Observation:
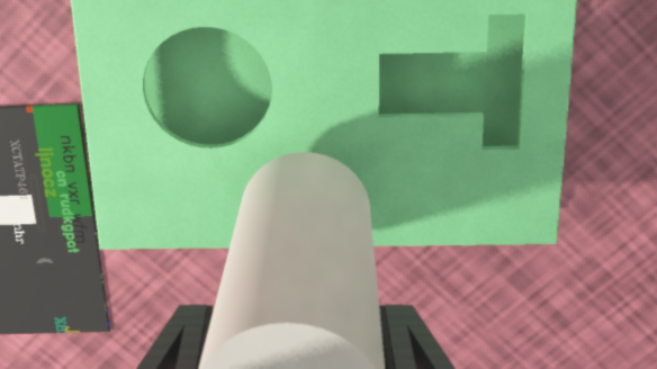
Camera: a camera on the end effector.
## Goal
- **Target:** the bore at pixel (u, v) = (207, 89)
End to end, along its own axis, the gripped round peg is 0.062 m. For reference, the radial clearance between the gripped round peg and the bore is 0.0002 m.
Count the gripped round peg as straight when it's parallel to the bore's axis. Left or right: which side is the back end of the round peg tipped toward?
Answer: Left
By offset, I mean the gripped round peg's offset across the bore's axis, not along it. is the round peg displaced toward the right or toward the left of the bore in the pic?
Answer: toward the right
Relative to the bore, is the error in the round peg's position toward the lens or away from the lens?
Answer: Away from the lens
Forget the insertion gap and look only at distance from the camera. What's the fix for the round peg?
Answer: Move it toward the camera.
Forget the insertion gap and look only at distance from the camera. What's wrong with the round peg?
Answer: Too far from the camera.
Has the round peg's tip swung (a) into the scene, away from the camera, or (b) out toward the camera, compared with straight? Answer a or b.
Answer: a
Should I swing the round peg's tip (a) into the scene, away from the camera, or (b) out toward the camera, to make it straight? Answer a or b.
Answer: b
